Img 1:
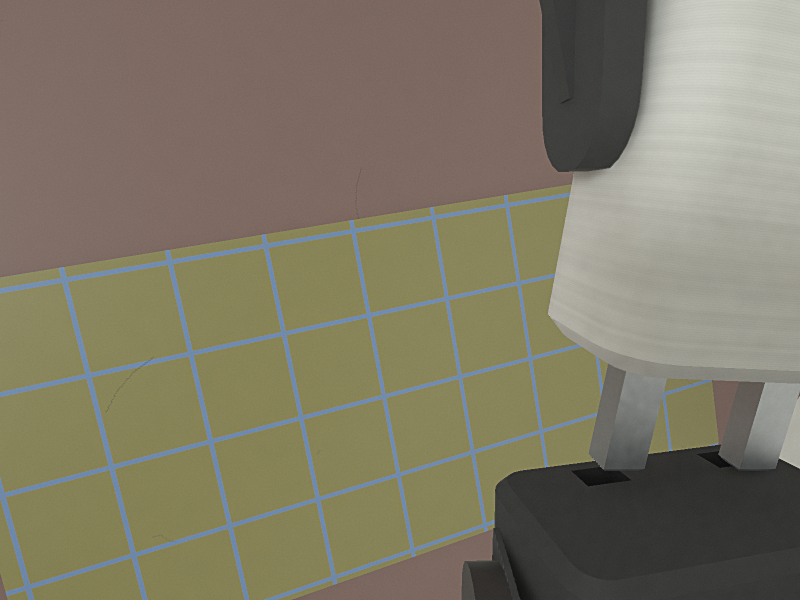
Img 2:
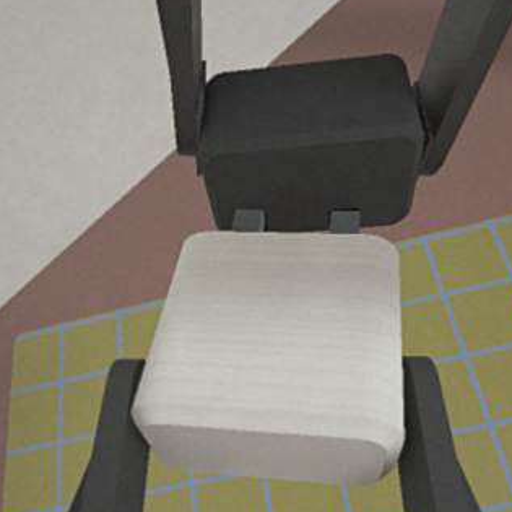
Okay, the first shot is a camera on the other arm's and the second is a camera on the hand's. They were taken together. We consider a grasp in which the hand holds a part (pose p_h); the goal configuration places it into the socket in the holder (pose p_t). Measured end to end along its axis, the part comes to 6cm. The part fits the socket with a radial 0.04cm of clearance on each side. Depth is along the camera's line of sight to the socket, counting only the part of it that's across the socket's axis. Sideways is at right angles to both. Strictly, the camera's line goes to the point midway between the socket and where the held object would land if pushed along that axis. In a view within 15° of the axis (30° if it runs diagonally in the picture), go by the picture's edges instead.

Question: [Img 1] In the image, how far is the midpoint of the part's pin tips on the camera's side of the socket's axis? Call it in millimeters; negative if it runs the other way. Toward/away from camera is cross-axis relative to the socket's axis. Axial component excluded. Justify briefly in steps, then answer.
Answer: Img 1: tip at (682, 464), socket at (665, 466)
Img 2: tip at (297, 216), socket at (297, 220)
Let g be the gap along the axis, d the offset away from img 1's camera, and s the offset to the right in img 1
s ≈ 2.2 mm
In img 1 it looks 0.7 mm out along the axis: 0.91 g + 0.42 d - 0.01 s = 0.7
In img 2 it looks -0.1 mm across the axis (right is positive): -0.64 d - 0.77 s = -0.1
Solving: g = 1.9 mm, d = -2.5 mm
Answer: 2.5
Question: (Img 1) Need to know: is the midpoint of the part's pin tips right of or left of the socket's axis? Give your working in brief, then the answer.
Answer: Tip at (682, 464), socket at (665, 466)
Gap along the axis ≈ 2.0 mm
Pushed straight in, it lands at (681, 477)
Its miss has a component of 16.5 px right
Scale that way ≈ 7.67 px/mm
Offset = 16.5 / 7.67 = 2.2 mm
Answer: Right
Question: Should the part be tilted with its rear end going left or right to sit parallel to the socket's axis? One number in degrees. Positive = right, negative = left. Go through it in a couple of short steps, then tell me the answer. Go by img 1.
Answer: Tip at (682, 464)
50 mm back along its center line: (778, 104)
If it were straight, that would be at (706, 106)
The difference has a component of 72.5 px right
At about 9.43 px/mm, that's 72.5 / 9.43 = 7.7 mm
Its rear end leans asin(7.7 / 50) = 9° that way, so its tip points left
Answer: -9
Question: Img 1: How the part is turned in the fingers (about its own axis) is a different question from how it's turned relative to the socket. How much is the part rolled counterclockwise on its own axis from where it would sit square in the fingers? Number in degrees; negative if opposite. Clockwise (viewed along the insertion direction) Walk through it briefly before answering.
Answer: Across its tip, its midline runs from (595, 464) to (762, 464)
Square in the fingers, that would run from (591, 460) to (769, 468)
So it's rolled about 5° counterclockwise
Answer: 5
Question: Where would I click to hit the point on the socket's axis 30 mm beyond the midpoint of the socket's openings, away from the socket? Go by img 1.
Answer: (677, 271)
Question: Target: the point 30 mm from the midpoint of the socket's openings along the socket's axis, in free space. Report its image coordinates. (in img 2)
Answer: (303, 324)
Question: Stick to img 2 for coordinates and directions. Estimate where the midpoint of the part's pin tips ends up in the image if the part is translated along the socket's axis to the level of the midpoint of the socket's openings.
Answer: (297, 210)
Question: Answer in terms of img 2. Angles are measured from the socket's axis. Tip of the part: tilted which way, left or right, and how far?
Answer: 7° to the right
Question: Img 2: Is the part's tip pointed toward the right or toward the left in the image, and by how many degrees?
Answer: Toward the right, 7°
